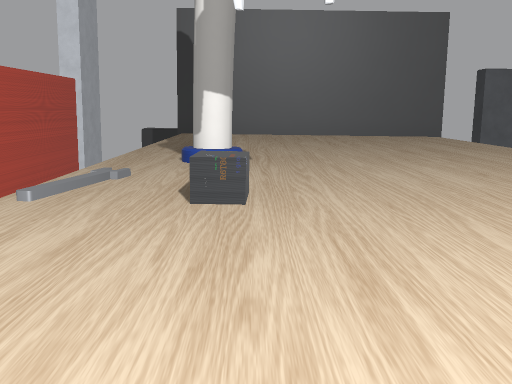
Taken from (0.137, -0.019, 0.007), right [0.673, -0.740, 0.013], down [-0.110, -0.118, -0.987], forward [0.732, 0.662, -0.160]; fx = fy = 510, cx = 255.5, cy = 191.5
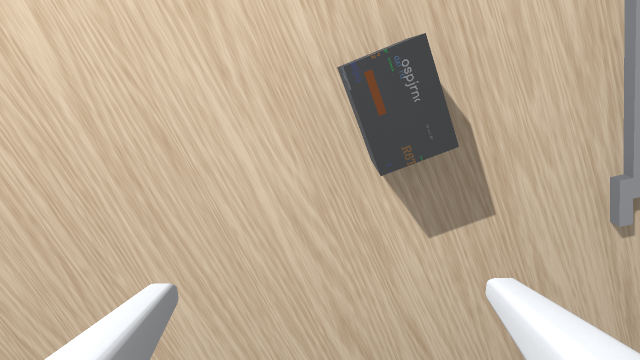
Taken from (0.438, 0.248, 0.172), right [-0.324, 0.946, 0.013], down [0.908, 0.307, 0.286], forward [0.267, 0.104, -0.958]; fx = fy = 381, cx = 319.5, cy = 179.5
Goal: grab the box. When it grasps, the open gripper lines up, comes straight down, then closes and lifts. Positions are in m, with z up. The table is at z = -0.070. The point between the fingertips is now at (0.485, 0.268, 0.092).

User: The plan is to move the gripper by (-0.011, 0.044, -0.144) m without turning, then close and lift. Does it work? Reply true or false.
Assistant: false

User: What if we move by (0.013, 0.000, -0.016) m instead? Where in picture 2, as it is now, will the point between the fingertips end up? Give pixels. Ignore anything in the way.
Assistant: (315, 297)

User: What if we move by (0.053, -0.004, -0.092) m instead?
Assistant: (283, 272)

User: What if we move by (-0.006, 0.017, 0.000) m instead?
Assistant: (407, 290)

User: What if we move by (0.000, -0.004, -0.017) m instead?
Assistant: (316, 253)

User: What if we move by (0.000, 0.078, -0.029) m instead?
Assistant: (547, 305)

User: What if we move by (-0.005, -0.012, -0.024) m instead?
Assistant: (295, 217)

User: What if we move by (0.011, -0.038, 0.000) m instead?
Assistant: (165, 285)
